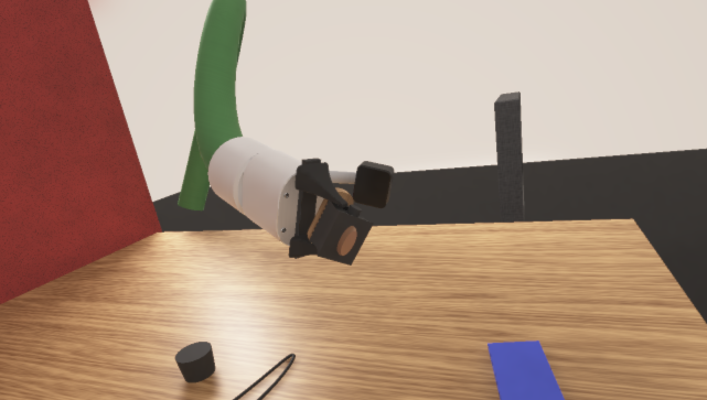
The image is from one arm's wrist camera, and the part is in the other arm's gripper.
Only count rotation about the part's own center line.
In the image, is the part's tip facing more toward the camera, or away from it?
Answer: Toward
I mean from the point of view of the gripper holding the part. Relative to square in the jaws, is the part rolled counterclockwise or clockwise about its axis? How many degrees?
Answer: Counterclockwise, 20 degrees
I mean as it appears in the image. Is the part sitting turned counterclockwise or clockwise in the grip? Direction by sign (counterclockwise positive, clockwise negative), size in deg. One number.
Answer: -20
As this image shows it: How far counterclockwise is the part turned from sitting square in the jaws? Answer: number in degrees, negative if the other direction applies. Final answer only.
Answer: -20
